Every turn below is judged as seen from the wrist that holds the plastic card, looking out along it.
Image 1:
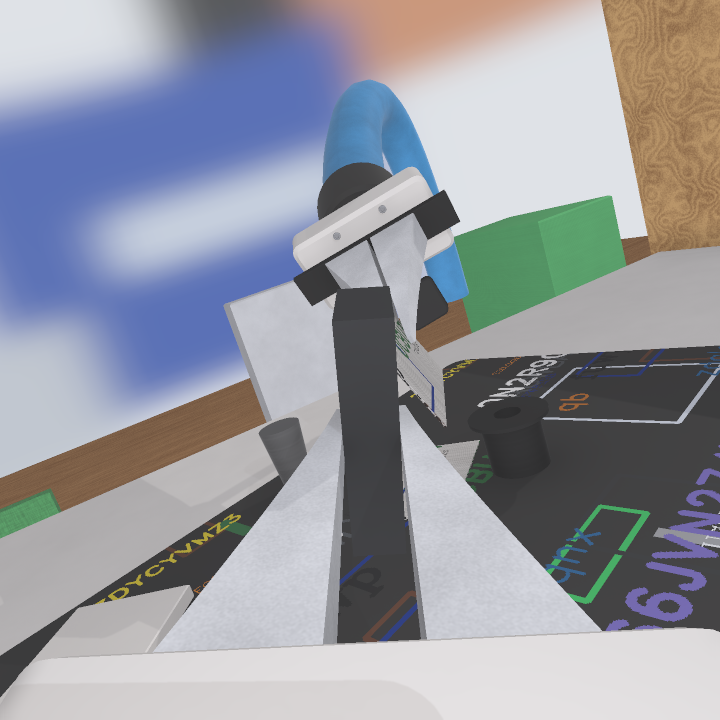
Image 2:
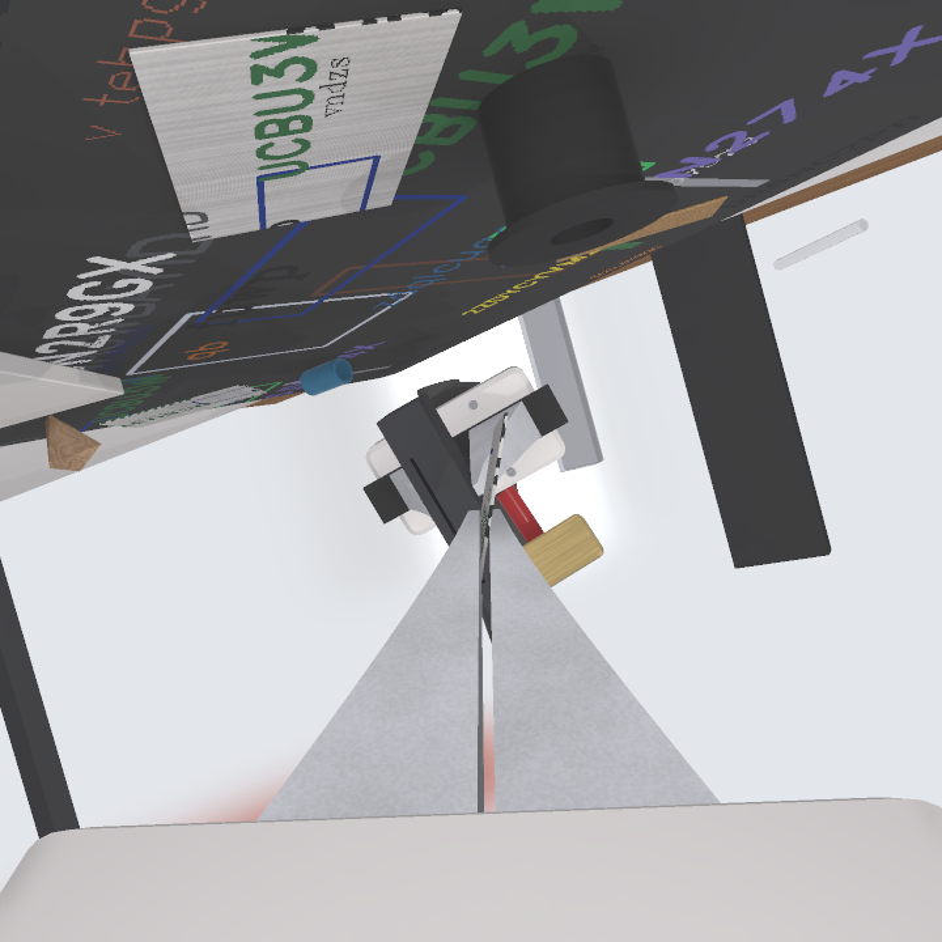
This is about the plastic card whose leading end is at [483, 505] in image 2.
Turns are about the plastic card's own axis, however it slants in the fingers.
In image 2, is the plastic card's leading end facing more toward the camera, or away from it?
Away
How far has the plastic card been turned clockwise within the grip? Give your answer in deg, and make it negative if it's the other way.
+12
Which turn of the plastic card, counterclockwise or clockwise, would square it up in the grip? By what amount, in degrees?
12° counterclockwise
